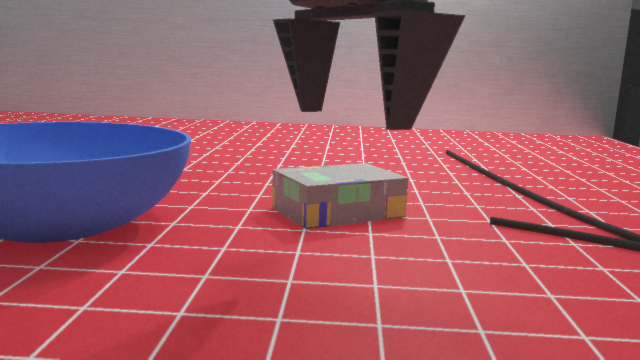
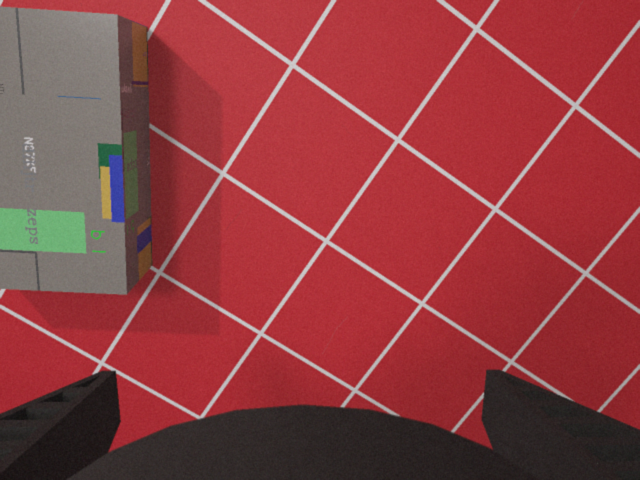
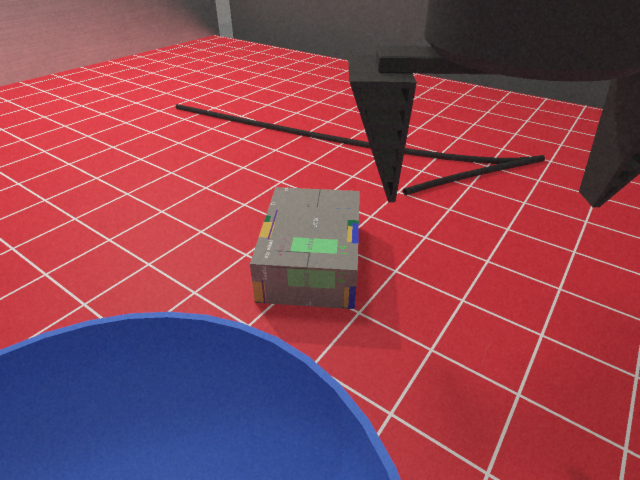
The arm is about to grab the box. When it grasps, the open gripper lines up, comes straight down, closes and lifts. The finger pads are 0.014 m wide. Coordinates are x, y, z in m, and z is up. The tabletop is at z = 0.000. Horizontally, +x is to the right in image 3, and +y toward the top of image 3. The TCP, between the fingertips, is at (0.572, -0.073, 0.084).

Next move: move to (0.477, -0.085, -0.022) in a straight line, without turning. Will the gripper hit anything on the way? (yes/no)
yes
